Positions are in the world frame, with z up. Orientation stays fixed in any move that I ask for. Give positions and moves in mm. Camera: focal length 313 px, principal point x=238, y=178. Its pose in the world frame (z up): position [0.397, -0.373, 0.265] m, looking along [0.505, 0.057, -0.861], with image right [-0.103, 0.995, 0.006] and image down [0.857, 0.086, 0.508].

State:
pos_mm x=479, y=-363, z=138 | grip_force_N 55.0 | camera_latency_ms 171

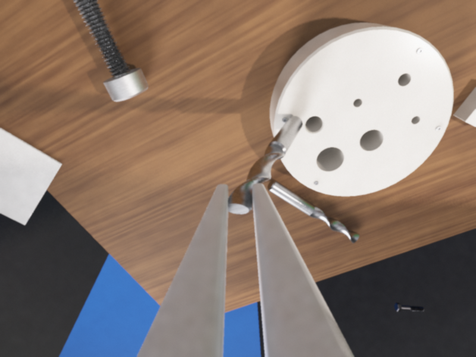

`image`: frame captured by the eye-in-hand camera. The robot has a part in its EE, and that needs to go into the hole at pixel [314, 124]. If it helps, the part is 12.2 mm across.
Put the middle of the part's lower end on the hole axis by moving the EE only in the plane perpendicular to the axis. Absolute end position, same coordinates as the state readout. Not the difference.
x=480, y=-347, z=138
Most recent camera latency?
171 ms
